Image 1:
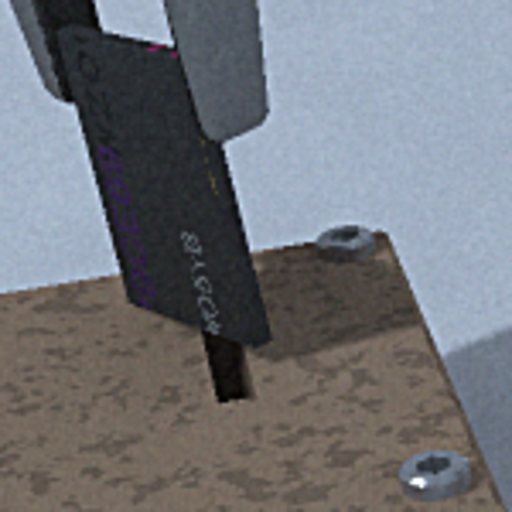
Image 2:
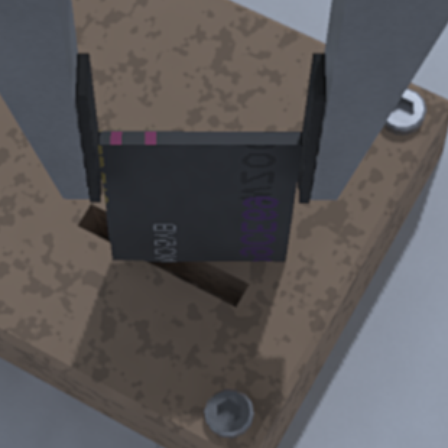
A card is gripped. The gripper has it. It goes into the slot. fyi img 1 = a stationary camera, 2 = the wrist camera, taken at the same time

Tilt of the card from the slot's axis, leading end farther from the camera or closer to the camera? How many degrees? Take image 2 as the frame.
4 degrees closer

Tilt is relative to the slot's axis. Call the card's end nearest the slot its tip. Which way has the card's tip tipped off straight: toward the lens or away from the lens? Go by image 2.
Toward the lens, by 4°.

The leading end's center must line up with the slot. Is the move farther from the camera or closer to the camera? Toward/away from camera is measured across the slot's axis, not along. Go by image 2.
Farther

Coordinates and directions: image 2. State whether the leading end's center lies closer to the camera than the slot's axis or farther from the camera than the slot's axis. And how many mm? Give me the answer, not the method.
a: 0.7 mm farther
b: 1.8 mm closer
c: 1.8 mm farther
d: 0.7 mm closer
b

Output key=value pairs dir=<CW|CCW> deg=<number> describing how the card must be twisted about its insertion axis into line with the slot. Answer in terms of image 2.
dir=CW deg=29

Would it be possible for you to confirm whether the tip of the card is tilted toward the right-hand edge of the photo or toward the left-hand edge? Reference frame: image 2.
It is tilted toward the left-hand edge.

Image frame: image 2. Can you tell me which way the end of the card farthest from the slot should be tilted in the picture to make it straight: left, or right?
Left
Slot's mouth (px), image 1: x=224, y=347
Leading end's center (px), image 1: x=199, y=322
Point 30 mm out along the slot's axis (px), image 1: x=189, y=74
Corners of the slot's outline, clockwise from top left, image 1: x=194, y=301, x=230, y=295, x=256, y=396, x=217, y=403
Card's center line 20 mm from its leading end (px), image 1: x=153, y=148
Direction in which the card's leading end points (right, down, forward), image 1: [0.19, 0.94, 0.27]
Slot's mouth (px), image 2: x=162, y=254
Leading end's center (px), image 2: x=199, y=255
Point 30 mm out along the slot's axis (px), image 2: x=138, y=168
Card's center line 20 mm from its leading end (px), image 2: x=199, y=186
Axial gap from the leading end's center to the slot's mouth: 1.1 mm
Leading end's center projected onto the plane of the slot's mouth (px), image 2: x=199, y=257
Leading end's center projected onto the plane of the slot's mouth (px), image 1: x=200, y=331
